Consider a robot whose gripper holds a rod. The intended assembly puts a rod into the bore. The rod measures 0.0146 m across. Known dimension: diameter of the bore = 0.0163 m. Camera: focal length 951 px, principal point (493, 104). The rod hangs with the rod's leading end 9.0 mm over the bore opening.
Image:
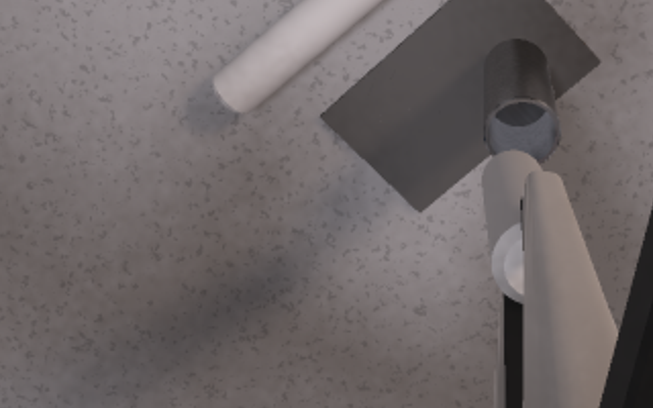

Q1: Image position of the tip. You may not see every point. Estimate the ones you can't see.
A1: (512, 179)
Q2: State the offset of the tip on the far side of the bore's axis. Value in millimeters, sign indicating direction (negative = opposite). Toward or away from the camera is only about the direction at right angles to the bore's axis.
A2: 7.6
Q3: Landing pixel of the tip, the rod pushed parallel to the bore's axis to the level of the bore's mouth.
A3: (511, 163)
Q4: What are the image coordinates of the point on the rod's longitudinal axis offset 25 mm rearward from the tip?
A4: (519, 203)
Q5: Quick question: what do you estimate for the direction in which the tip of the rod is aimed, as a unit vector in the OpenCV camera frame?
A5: [-0.04, -0.13, 0.99]
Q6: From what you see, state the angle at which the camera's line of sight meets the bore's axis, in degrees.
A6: 22°
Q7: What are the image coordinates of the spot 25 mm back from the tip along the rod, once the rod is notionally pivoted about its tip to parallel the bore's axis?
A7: (515, 229)
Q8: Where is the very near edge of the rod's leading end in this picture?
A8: (510, 157)
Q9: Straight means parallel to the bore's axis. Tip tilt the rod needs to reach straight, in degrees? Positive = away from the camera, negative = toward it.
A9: -13°
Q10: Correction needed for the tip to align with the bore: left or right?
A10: Right
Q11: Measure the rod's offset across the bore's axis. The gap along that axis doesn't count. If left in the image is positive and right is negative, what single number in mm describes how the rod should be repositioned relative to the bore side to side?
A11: -3.2 mm
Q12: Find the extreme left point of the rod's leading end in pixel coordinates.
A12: (489, 181)
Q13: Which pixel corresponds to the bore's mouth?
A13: (522, 133)
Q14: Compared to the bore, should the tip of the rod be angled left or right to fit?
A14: Right.
